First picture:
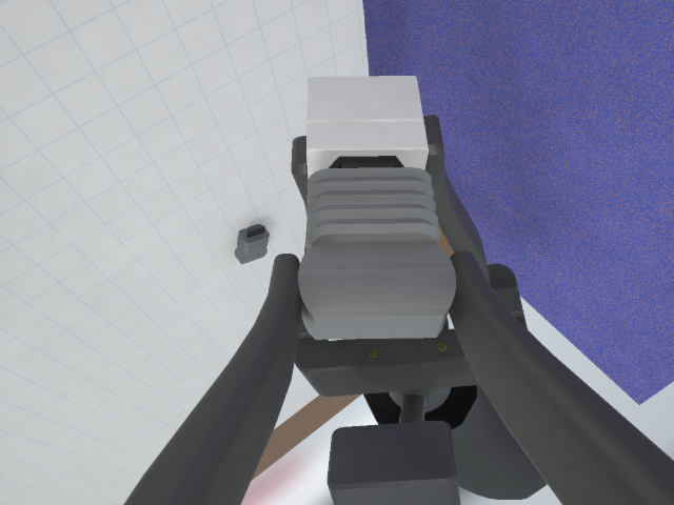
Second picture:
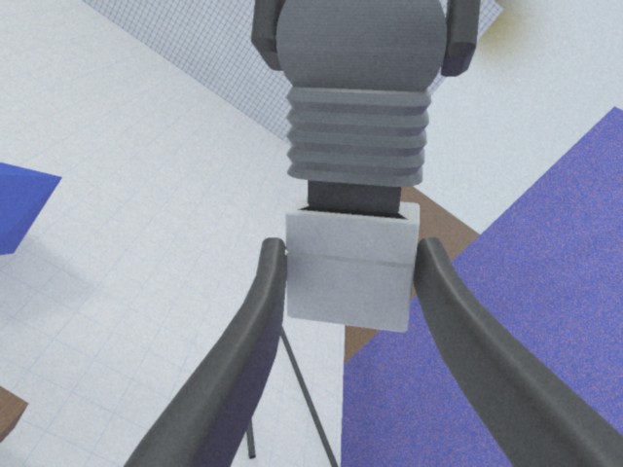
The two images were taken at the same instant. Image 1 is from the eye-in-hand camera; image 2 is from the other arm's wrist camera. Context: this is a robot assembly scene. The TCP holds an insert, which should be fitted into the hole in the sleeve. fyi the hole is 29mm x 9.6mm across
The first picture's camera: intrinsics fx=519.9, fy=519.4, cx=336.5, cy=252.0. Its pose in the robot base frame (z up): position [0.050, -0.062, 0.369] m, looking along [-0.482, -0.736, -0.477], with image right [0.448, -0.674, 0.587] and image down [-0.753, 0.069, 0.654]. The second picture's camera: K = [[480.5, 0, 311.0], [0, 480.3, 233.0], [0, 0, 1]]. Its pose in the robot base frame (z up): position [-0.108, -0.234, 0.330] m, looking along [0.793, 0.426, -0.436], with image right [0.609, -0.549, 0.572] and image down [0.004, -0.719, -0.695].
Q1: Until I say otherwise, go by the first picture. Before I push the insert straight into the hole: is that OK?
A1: Yes. It's lined up and straight, so slide it straight in.
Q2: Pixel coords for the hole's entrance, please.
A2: (366, 168)
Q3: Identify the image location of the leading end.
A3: (366, 169)
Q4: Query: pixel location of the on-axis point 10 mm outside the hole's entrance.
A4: (368, 194)
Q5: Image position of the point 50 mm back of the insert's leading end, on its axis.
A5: (377, 325)
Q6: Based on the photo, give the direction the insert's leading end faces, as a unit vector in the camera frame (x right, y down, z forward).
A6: [-0.02, -0.82, 0.57]
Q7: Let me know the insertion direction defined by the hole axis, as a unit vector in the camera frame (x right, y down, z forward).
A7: [-0.02, -0.82, 0.57]
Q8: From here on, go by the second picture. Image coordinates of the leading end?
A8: (354, 205)
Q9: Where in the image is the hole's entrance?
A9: (353, 207)
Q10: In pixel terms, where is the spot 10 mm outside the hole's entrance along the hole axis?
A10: (355, 171)
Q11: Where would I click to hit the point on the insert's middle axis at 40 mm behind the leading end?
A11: (362, 44)
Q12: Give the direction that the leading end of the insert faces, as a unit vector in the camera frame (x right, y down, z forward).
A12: [-0.01, 0.90, 0.43]
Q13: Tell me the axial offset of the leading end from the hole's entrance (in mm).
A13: 0.7 mm
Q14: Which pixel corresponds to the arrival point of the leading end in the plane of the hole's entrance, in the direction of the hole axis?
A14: (353, 207)
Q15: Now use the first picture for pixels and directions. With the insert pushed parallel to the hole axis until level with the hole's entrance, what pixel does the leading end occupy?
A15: (366, 168)
